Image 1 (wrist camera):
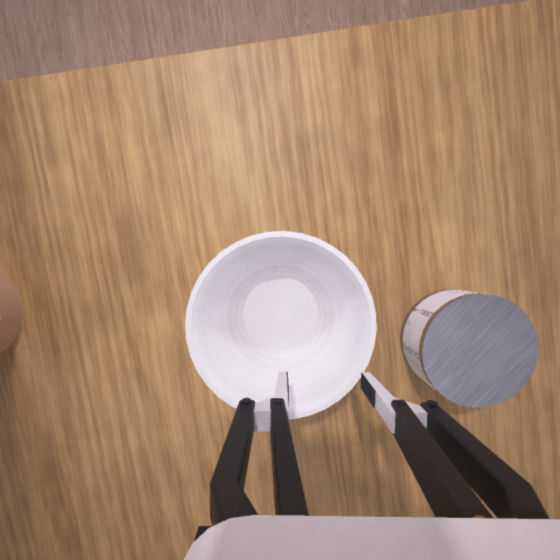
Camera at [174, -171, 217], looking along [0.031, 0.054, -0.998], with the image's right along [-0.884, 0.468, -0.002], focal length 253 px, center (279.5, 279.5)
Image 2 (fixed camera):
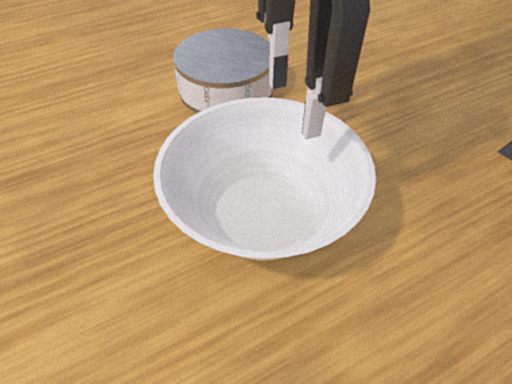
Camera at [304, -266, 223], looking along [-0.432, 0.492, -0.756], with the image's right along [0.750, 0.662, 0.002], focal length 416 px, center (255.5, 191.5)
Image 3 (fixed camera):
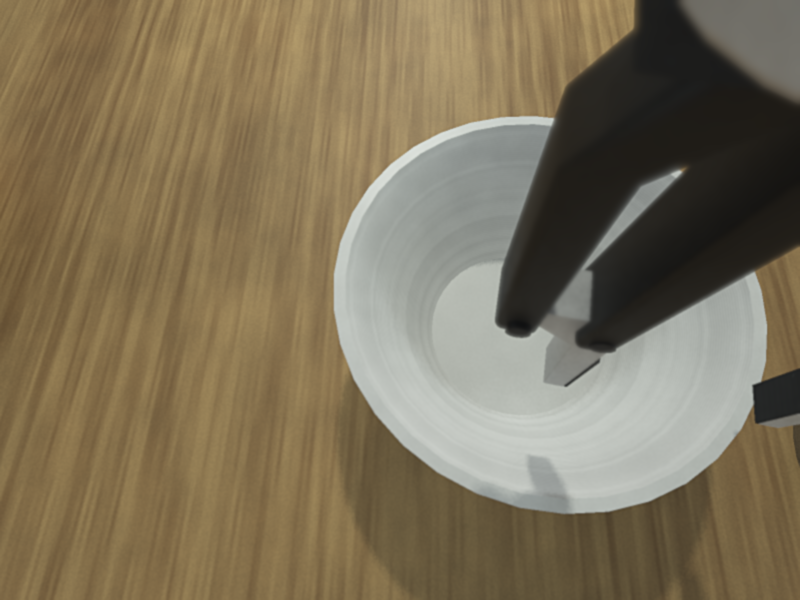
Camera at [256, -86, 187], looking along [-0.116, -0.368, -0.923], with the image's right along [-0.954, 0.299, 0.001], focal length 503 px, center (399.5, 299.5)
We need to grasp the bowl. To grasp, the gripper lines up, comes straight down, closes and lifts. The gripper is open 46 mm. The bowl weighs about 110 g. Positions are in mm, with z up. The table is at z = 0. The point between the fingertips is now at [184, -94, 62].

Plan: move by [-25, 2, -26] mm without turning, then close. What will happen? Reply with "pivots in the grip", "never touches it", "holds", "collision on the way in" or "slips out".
pivots in the grip
